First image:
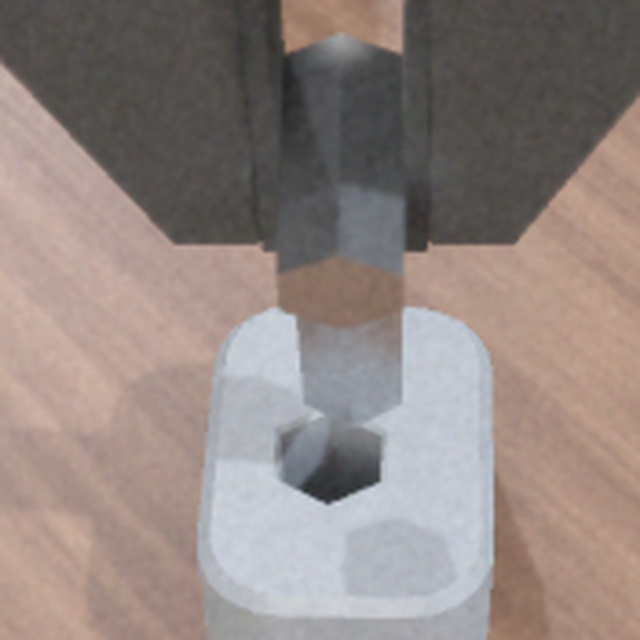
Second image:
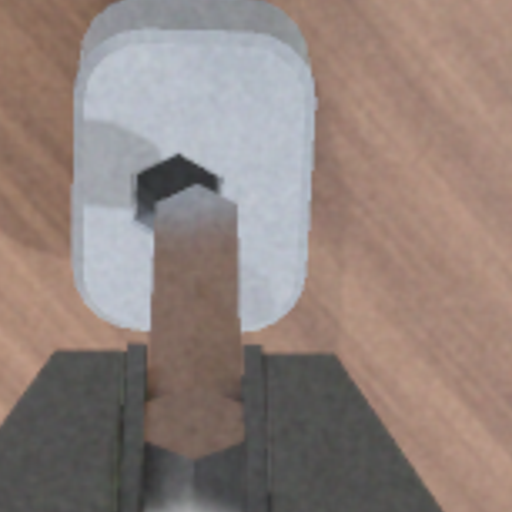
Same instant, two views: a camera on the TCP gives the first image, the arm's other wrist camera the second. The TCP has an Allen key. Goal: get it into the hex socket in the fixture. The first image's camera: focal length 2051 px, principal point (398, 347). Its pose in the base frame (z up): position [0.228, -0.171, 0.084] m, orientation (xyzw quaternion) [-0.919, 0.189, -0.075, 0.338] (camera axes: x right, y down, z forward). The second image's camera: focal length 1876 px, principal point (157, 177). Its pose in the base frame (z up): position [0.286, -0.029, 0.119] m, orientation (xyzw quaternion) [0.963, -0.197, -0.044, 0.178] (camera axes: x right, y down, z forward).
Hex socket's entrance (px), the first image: (330, 454)
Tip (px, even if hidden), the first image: (353, 381)
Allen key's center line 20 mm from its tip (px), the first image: (347, 232)
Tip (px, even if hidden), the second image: (196, 220)
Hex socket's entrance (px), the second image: (176, 200)
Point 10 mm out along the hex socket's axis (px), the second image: (176, 244)
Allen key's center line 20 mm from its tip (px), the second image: (194, 367)
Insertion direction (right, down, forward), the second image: [0.01, -0.36, 0.93]
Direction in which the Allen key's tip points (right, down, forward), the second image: [0.02, -0.54, 0.84]
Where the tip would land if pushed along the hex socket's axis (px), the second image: (195, 189)
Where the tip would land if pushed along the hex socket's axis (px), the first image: (354, 443)

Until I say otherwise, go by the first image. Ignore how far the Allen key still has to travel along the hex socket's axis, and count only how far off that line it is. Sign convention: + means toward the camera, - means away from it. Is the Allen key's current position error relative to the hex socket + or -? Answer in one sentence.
The error is -.

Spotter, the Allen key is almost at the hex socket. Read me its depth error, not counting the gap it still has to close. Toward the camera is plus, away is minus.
-1.0 mm

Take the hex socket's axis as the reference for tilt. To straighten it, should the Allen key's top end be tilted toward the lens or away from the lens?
Away from the lens, 12 degrees.

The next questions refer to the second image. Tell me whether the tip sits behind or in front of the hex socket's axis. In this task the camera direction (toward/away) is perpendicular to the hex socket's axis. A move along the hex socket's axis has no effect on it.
In front
